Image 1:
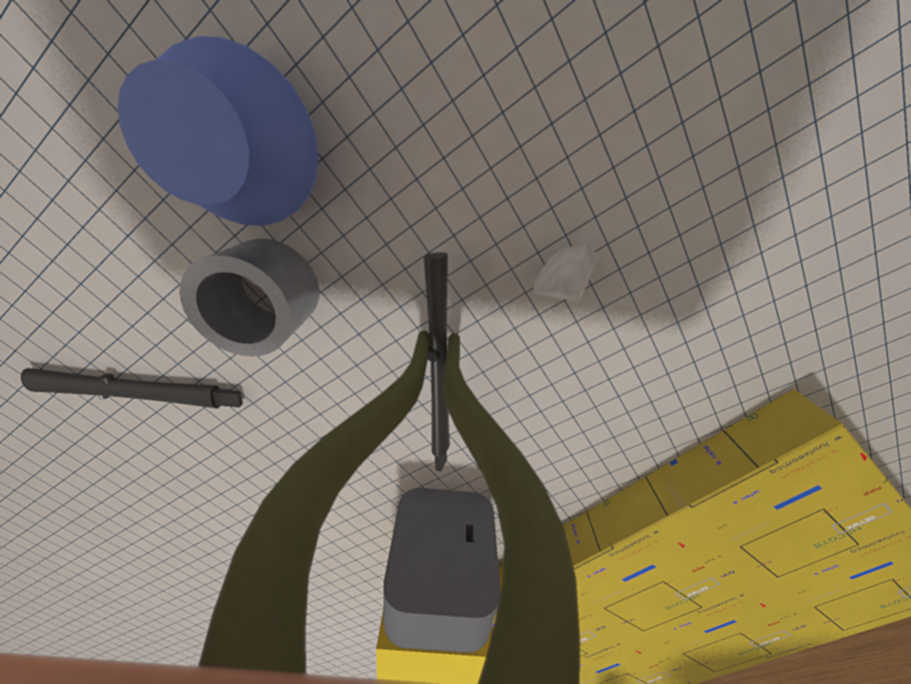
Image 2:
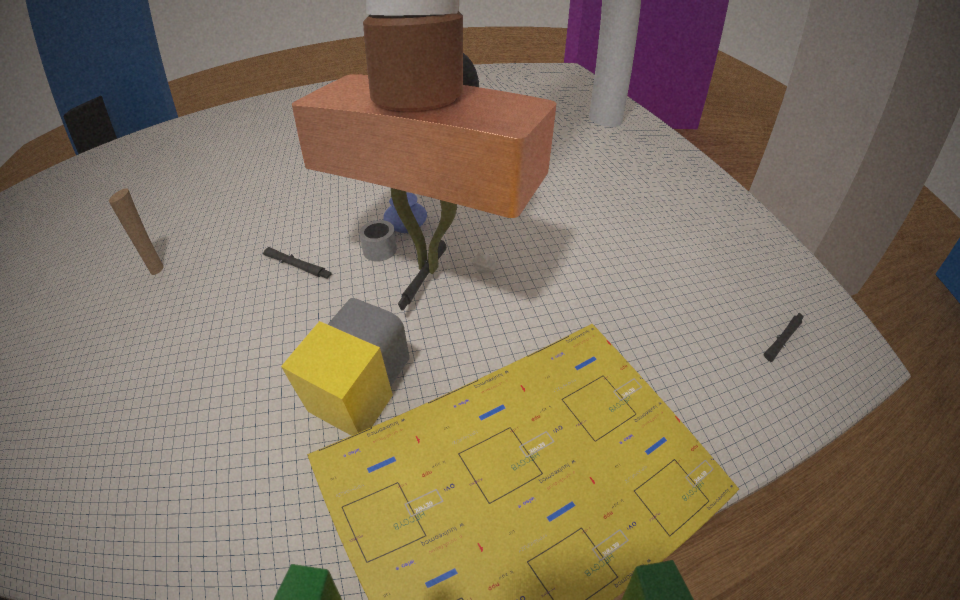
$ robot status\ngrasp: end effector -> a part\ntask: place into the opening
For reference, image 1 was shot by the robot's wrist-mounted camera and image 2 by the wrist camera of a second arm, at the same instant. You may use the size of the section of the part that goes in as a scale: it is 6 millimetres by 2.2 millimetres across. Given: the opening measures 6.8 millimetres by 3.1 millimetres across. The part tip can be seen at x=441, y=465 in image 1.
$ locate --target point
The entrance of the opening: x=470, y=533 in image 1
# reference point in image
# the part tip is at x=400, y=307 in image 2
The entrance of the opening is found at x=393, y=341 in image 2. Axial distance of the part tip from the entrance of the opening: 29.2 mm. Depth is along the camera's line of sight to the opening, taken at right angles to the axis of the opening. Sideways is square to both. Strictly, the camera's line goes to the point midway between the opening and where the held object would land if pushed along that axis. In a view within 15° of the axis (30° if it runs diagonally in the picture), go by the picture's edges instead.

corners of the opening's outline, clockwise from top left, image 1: x=466, y=524, x=473, y=525, x=474, y=542, x=466, y=541
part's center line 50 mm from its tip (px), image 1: x=438, y=335
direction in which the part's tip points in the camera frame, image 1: [0.00, 0.91, 0.42]
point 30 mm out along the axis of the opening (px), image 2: x=418, y=307
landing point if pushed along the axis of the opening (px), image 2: x=376, y=338
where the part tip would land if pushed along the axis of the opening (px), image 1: x=435, y=518

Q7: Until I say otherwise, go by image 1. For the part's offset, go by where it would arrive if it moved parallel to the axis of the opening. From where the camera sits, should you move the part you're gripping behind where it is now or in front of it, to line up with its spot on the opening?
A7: In front

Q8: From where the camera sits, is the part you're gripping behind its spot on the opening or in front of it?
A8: Behind

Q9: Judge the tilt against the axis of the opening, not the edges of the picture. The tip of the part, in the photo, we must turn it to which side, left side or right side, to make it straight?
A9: left

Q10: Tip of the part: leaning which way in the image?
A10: Right

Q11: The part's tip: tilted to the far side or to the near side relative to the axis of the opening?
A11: near side

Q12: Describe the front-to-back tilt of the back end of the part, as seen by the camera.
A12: Leaning away from the camera

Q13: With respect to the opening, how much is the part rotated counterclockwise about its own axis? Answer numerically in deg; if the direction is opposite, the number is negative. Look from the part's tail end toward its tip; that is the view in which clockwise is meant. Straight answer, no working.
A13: -18

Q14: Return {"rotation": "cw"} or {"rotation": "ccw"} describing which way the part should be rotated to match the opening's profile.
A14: {"rotation": "ccw"}

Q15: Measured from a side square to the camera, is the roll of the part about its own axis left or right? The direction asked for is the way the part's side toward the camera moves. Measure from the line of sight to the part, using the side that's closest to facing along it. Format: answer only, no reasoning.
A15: left

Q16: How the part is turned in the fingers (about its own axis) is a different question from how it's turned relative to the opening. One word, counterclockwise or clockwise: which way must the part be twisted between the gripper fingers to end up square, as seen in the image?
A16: counterclockwise

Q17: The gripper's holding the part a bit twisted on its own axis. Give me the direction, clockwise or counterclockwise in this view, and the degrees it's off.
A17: Clockwise, 18°

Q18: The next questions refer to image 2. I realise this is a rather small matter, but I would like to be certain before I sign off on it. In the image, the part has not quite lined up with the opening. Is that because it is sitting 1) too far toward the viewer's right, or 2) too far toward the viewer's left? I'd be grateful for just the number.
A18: 2

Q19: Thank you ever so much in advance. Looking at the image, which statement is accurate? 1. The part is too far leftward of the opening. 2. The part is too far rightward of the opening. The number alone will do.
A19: 1
